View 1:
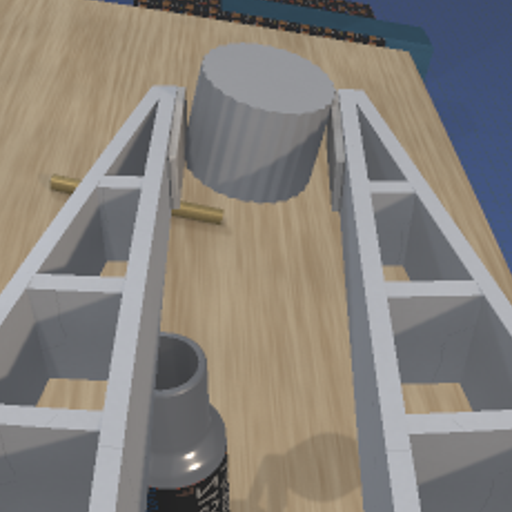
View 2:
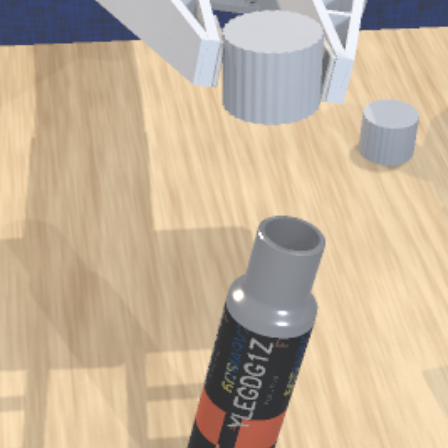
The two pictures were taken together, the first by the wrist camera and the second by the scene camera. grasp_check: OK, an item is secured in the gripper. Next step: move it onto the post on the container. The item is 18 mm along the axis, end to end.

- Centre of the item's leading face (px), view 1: (246, 163)
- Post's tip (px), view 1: (160, 362)
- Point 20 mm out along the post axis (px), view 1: (154, 284)
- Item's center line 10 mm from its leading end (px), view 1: (259, 115)
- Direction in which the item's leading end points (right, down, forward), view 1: [-0.27, 0.86, 0.45]
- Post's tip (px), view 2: (292, 234)
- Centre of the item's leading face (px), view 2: (271, 101)
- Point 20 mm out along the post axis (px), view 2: (311, 168)
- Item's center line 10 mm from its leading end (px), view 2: (272, 62)
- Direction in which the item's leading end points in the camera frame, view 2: [0.03, 0.79, 0.61]
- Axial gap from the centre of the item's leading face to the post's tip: 4.1 cm
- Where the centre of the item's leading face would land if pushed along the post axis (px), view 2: (233, 245)
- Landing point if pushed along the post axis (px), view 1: (245, 335)

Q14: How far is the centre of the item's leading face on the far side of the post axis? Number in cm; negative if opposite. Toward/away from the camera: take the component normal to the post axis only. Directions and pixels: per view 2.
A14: -1.2

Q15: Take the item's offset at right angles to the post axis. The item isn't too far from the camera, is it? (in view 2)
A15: No, it isn't.

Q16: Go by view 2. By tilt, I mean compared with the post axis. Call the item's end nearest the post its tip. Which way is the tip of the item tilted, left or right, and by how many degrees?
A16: Right, 12 degrees

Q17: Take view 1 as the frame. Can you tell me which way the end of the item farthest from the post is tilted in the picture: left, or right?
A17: Right

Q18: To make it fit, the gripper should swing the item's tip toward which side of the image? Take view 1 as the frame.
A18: Right
